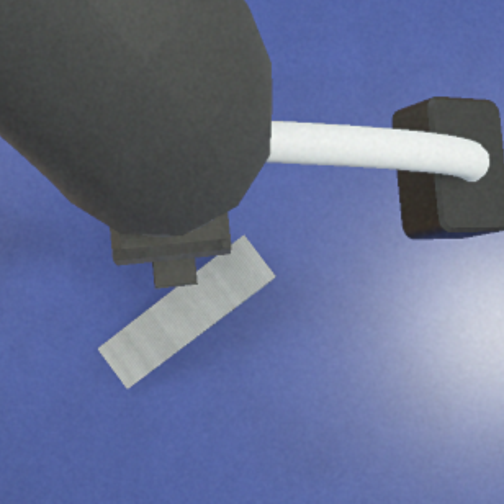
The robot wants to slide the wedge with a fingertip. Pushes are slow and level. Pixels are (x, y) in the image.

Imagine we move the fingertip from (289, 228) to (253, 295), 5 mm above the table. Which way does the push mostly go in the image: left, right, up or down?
down

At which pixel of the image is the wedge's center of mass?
(205, 298)

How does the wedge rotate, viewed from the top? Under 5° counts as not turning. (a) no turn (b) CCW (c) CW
c
